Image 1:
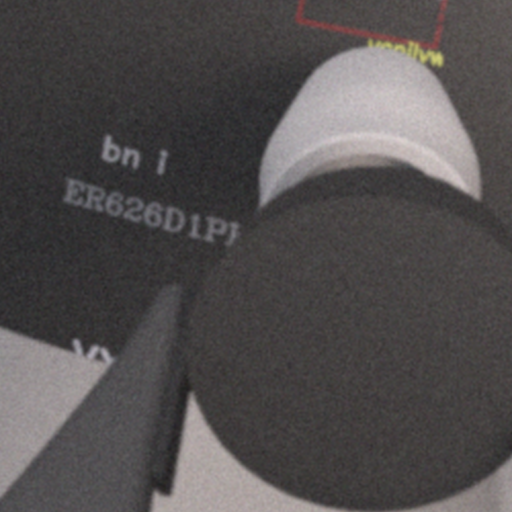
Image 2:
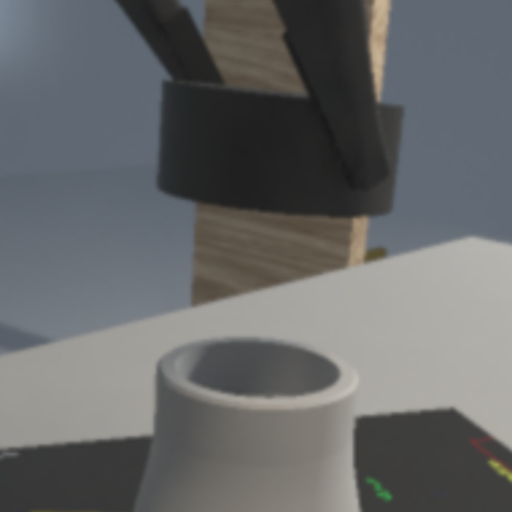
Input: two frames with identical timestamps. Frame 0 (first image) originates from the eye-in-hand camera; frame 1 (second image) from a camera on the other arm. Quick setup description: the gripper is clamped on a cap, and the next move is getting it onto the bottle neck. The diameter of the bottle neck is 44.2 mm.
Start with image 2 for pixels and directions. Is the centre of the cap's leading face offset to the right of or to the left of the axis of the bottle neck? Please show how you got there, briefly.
Leading end at [276, 197], bottle neck at [258, 367]
Gap along the axis ≈ 37.8 mm
Pushed straight on, it lands at [263, 369]
Its miss has a component of 5.2 px to the right
Scale that way ≈ 4.59 px/mm
Offset = 5.2 / 4.59 = 1.1 mm
Final answer: Right

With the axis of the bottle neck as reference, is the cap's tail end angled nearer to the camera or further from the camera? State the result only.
Further

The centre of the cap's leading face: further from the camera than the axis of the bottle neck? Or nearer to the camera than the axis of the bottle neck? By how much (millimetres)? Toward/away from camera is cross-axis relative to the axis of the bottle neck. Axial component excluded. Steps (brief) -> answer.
Image 2: leading end at [276, 197], bottle neck at [258, 367]
Image 1: leading end at [374, 313], bottle neck at [367, 240]
Let g be the gap along the axis, d the offset away from image 2's camera, and s the offset to the right in image 2
s ≈ 1.1 mm
In image 2 it looks 35.2 mm out along the axis: 0.94 g + 0.34 d = 35.2
In image 1 it looks 1.6 mm across the axis (right is positive): -0.87 d + 0.49 s = 1.6
Solving: g = 37.9 mm, d = -1.2 mm
Final answer: 1.2 mm nearer
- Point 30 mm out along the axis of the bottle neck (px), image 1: [364, 296]
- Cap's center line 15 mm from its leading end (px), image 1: [370, 350]
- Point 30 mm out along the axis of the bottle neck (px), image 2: [268, 233]
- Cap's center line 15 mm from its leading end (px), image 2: [282, 124]
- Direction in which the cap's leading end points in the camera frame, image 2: [-0.11, 0.96, 0.25]
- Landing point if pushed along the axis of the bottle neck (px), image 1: [375, 239]

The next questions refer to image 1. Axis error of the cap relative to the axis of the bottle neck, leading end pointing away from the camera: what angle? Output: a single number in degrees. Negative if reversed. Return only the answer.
2

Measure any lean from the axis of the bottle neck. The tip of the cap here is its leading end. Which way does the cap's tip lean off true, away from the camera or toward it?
Away
